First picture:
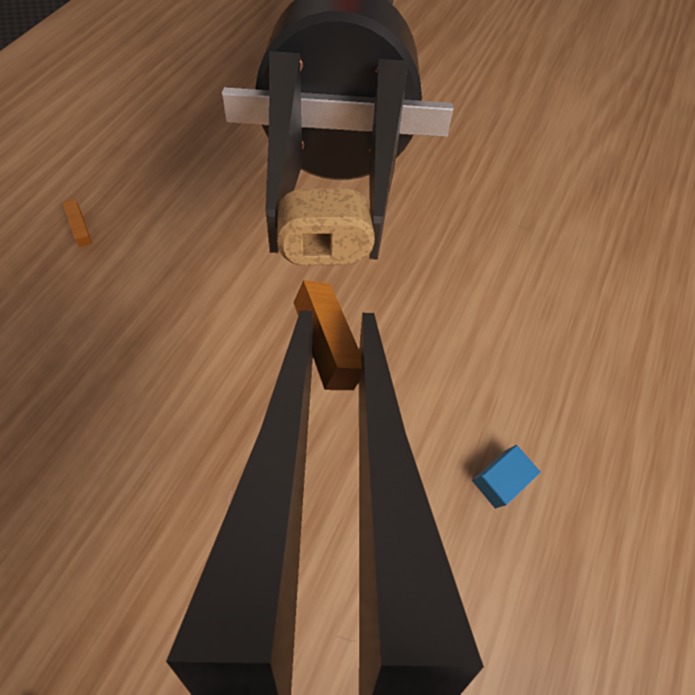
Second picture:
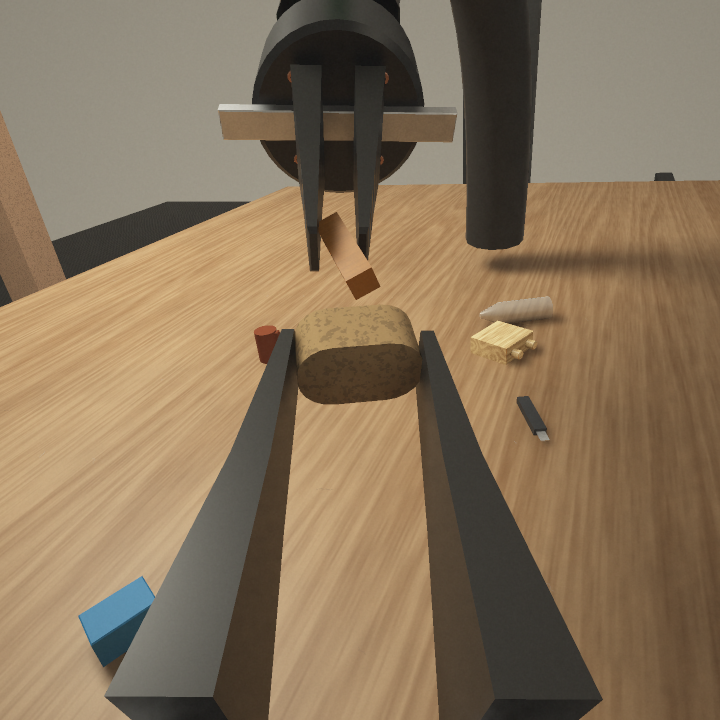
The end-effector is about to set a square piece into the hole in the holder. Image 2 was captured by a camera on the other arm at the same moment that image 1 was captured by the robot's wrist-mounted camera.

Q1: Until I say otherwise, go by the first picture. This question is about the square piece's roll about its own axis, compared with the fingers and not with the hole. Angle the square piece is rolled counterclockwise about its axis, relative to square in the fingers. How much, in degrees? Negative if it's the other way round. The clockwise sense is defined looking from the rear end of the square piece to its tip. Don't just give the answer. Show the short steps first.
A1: Across its tip, its midline runs from [298, 291] to [324, 294]
Square in the fingers, that would run from [297, 295] to [325, 290]
So it's rolled about 22° clockwise
Final answer: -22

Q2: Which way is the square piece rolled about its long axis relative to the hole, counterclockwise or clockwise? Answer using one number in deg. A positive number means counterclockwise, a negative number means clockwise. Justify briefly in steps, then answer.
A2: Across its tip, its midline runs from [298, 291] to [324, 294]
Matched to the hole, that would run from [297, 295] to [325, 290]
So it's rolled about 22° clockwise
Final answer: -22

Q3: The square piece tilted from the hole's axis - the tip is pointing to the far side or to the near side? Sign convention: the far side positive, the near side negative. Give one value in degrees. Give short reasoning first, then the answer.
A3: If it were straight, the square piece would be seen about 45° from end-on
It's seen about 44° from end-on
Its rear end leans 45 - 44 = 1° to the near side, so its tip points to the far side
Final answer: 1

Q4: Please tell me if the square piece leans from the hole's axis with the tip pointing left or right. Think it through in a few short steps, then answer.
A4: Tip at [311, 293]
30 mm back along its center line: [344, 374]
If it were straight, that would be at [317, 381]
The difference has a component of 26.8 px right
At about 4.17 px/mm, that's 26.8 / 4.17 = 6.4 mm
Its rear end leans asin(6.4 / 30) = 12° that way, so its tip points left
Final answer: left

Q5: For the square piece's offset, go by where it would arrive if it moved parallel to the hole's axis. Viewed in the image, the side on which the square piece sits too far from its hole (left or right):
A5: Left

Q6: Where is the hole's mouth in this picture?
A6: [317, 245]

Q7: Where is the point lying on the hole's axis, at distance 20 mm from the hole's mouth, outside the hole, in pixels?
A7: [320, 292]

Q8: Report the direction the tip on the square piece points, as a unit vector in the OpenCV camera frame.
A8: [-0.30, -0.72, 0.62]

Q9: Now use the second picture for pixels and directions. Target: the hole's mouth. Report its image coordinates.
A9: [364, 330]

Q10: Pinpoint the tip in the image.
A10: [363, 284]

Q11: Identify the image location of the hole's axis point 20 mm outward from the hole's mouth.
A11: [354, 284]

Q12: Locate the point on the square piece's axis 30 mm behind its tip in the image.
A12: [331, 229]

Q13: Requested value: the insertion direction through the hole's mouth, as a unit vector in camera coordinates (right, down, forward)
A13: [0.13, 0.68, -0.72]

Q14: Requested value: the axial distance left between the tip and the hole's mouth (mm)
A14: 20.1 mm

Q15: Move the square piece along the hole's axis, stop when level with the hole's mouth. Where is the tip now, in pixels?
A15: [374, 329]

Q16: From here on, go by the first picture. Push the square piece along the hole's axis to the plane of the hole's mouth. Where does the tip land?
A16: [308, 245]

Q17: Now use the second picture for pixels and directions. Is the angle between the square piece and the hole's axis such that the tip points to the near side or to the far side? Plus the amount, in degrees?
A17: far side, 5°

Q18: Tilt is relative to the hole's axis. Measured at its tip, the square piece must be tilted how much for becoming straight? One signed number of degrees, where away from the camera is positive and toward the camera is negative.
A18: -5°
